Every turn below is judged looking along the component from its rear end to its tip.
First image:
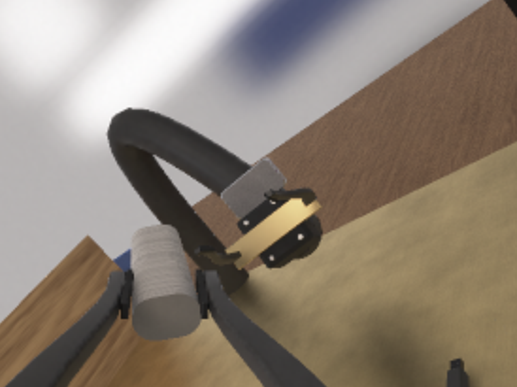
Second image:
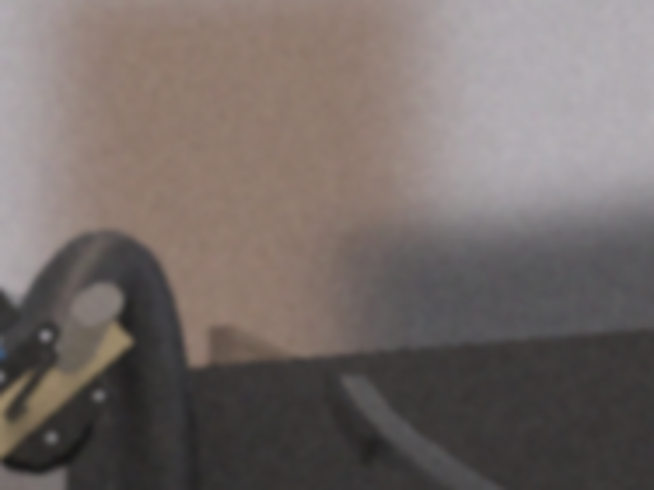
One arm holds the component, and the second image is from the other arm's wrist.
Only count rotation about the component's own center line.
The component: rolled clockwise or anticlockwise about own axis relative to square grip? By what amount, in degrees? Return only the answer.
9 degrees anticlockwise

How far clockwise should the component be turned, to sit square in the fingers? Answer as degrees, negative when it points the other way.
9

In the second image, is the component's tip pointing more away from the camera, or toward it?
toward
